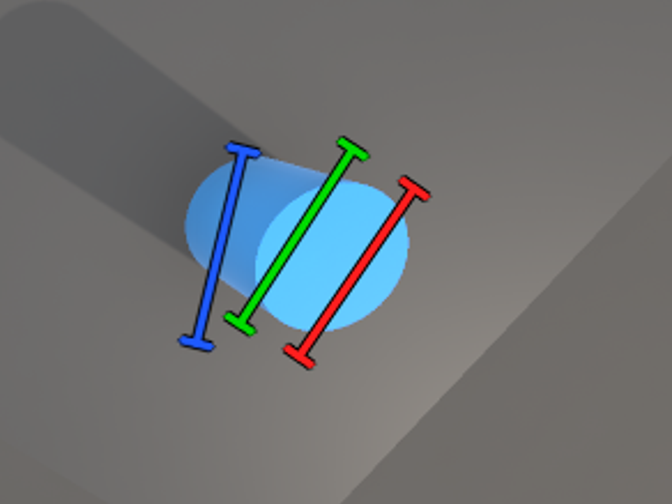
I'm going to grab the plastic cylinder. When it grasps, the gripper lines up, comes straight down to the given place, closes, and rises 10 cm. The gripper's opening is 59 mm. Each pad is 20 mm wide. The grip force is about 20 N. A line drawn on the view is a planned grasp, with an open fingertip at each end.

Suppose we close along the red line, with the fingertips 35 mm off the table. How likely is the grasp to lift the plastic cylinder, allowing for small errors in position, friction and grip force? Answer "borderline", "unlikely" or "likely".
unlikely
